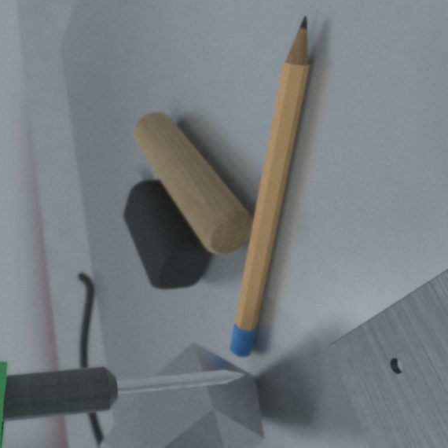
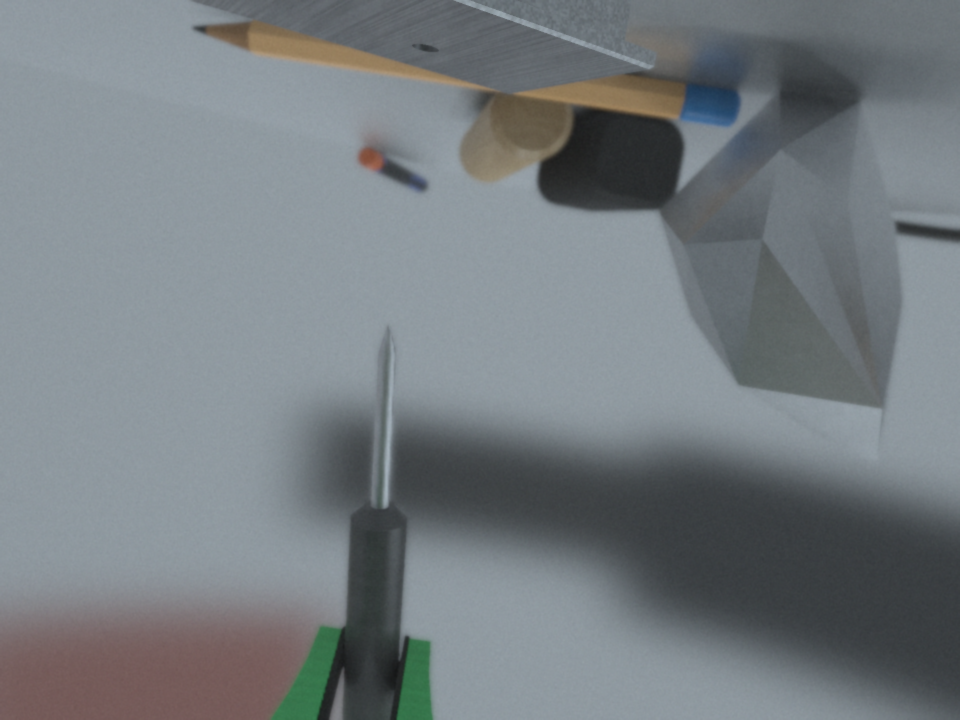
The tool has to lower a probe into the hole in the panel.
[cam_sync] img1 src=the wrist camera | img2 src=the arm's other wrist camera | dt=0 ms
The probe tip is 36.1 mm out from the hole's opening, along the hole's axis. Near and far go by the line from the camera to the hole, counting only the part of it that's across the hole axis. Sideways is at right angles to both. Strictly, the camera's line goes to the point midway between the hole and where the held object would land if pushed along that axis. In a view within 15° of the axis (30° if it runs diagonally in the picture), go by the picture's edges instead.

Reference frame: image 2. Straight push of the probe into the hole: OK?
No. Tilt the probe's tail end 5 deg left and 7 deg toward the camera, pivoting on its leading end. Shift the probe 3 mm toward the camera. Then guide it straight in.
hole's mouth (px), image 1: [396, 365]
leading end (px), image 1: [243, 374]
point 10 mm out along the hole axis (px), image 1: [358, 371]
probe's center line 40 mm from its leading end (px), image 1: [54, 393]
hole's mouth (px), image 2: [425, 48]
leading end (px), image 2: [388, 324]
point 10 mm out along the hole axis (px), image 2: [414, 128]
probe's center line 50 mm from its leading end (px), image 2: [372, 637]
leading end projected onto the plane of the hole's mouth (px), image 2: [426, 54]
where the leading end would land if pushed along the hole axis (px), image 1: [385, 354]
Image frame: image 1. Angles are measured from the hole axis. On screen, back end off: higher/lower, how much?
Higher, 2°
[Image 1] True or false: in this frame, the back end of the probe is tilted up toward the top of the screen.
True
